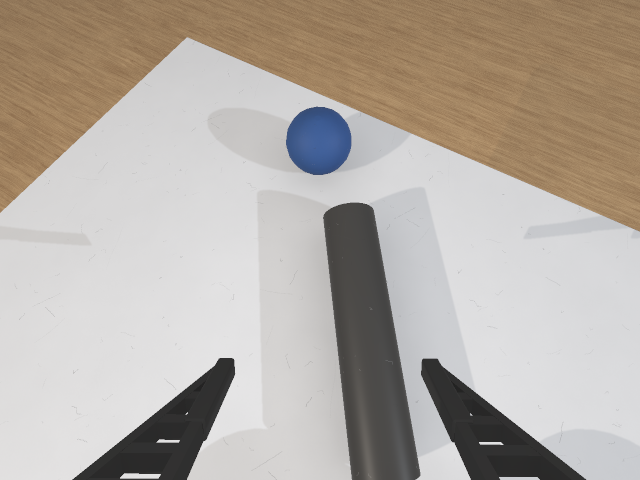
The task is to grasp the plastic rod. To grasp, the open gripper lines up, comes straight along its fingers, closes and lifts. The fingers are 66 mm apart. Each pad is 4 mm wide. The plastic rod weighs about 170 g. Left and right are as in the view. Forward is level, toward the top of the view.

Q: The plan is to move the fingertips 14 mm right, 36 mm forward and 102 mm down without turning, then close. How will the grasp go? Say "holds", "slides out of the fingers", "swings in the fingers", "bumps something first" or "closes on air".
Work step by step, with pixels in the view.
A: Open fingertips: (299, 316) and (397, 316)
Their height above the table: 14 mm
Way in: clear.
The fingers overlap it by 30 mm from their tips.
Width at the pads: 38 mm
Once gripped, the pads press on it about 5° from head-on.
Weight: about 170 g
Center of mass: (364, 326)
The pads can hold that.
Answer: holds

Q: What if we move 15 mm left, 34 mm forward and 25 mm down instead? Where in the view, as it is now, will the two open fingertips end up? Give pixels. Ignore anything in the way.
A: (223, 291) and (365, 290)

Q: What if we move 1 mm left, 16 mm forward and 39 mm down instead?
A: (256, 334) and (394, 334)

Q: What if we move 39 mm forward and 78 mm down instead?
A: (273, 304) and (381, 304)

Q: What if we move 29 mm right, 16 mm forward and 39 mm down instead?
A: (318, 334) and (456, 334)

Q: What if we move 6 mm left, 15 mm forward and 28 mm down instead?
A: (240, 333) and (387, 333)

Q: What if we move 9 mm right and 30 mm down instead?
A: (273, 369) and (424, 369)

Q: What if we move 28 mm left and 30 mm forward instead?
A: (171, 285) and (339, 284)

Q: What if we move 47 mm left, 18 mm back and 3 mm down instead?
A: (98, 421) and (287, 422)
